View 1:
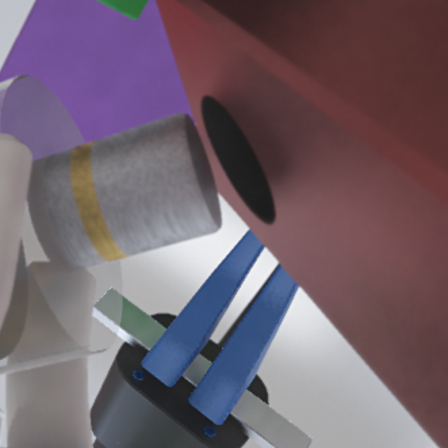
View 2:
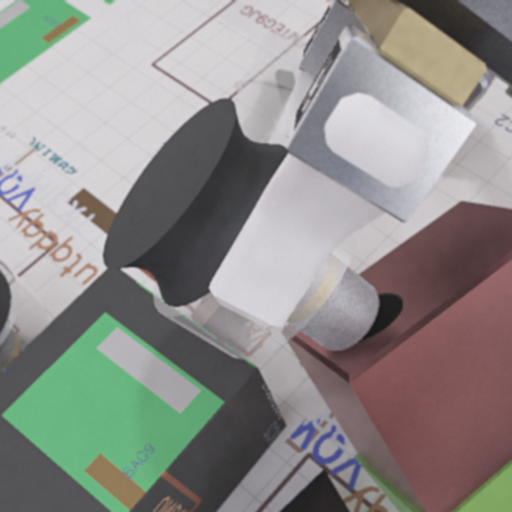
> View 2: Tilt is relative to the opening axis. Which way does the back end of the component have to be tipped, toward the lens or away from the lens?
Away from the lens
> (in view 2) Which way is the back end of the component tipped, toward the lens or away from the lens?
Toward the lens
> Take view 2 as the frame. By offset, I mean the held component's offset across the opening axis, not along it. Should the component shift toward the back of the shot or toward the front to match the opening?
Toward the back
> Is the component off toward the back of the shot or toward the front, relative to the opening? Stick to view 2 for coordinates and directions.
Toward the front
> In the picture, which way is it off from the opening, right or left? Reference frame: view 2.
left
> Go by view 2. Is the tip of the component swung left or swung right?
It's swung right.
